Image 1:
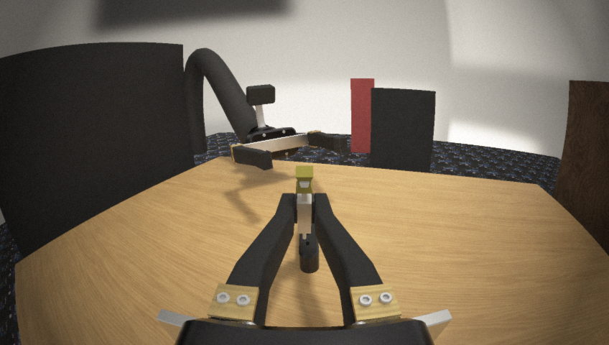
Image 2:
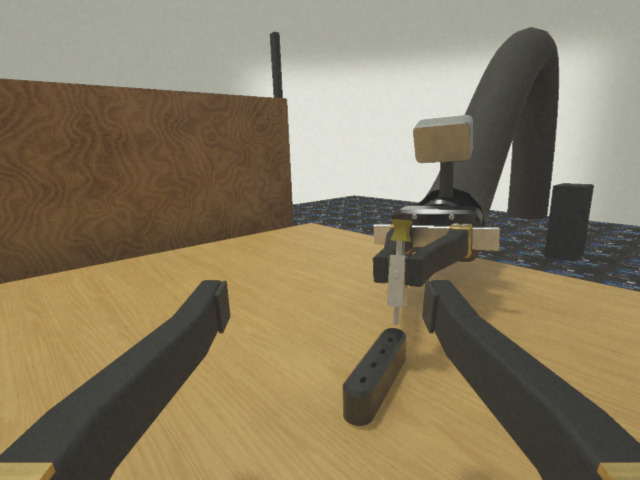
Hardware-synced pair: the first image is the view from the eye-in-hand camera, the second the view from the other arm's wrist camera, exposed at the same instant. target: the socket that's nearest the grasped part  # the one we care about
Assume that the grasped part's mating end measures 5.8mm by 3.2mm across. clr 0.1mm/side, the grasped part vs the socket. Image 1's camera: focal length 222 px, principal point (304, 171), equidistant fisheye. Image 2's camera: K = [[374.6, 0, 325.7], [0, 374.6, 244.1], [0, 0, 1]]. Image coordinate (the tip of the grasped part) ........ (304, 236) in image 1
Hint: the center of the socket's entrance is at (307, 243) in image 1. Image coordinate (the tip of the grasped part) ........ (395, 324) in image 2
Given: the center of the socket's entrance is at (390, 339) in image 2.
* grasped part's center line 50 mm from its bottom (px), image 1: (304, 195)
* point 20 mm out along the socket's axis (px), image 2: (391, 312)
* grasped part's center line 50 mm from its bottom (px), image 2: (400, 251)
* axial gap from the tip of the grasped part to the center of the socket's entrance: 10 mm
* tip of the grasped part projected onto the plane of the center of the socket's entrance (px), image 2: (395, 337)
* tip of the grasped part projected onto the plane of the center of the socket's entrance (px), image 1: (304, 245)
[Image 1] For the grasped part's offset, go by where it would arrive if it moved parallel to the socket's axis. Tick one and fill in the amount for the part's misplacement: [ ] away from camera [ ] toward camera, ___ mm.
Toward camera, 3 mm
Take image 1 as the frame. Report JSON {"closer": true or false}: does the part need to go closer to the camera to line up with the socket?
{"closer": false}
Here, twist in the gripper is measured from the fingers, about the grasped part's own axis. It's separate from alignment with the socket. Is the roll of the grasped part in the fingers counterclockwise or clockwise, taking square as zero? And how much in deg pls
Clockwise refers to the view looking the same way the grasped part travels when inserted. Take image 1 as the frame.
Hard to tell from this view: probably between 16 degrees clockwise and 35 degrees counterclockwise. A closer look or another angle would help.
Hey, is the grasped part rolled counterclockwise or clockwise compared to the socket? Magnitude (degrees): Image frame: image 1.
Hard to tell from this view: probably between 10 degrees clockwise and 41 degrees counterclockwise. A closer look or another angle would help.
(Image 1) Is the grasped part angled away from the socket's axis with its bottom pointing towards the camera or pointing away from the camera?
away
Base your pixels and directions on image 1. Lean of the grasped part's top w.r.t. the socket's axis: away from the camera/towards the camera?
towards
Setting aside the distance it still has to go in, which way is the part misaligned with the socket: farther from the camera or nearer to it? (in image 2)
Farther
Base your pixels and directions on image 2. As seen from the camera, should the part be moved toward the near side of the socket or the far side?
near
